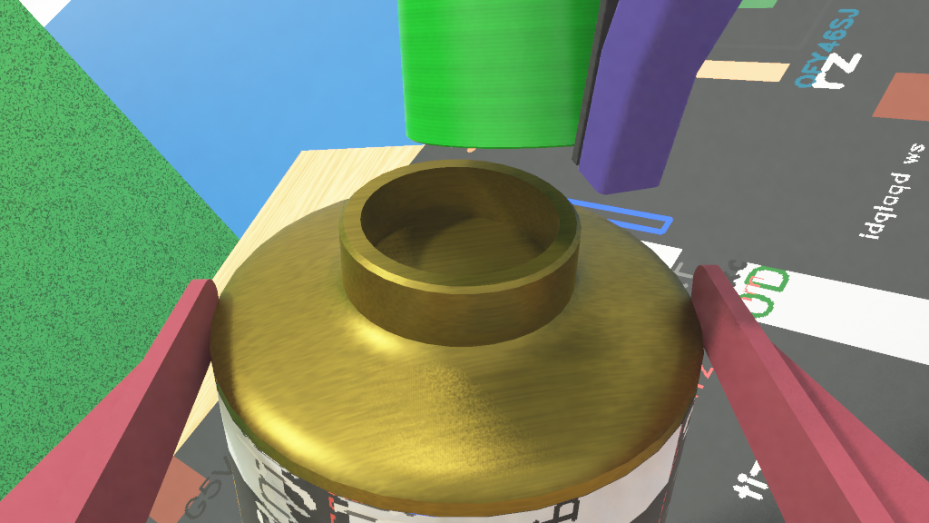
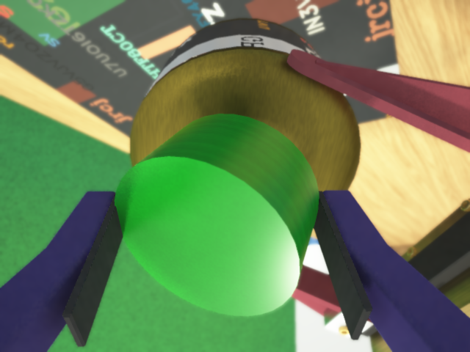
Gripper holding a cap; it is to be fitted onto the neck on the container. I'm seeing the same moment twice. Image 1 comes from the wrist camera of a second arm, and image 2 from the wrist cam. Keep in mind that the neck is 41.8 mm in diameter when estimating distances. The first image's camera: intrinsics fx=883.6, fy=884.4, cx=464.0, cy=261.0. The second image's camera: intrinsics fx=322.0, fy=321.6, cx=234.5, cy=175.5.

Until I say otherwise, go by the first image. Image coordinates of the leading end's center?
(540, 129)
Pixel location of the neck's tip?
(460, 216)
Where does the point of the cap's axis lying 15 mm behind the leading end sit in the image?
(537, 38)
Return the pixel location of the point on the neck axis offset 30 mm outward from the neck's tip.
(464, 50)
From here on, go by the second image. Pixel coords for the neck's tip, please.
(243, 200)
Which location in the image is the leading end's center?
(237, 190)
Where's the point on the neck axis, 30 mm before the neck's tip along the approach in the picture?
(243, 274)
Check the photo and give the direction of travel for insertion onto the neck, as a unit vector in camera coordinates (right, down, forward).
[0.02, -0.60, 0.80]
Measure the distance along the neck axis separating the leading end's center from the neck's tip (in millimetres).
13
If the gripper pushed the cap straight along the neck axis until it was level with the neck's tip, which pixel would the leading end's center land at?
(238, 164)
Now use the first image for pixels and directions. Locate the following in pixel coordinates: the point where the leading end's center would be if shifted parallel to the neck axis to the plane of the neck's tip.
(534, 194)
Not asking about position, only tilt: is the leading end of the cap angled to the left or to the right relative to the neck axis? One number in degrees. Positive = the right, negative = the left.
+5
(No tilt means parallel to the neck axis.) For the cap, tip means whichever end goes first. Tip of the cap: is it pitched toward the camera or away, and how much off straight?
Toward, 20°
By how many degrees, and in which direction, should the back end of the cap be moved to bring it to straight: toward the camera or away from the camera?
20°, toward the camera
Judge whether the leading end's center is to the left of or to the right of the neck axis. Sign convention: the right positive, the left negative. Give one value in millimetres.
+13
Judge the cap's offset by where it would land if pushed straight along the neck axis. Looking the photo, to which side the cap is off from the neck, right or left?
Right
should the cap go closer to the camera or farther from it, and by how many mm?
closer to the camera, 9 mm
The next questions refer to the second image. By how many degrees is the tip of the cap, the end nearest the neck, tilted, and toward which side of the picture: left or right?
20° to the right
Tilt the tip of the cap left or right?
Left
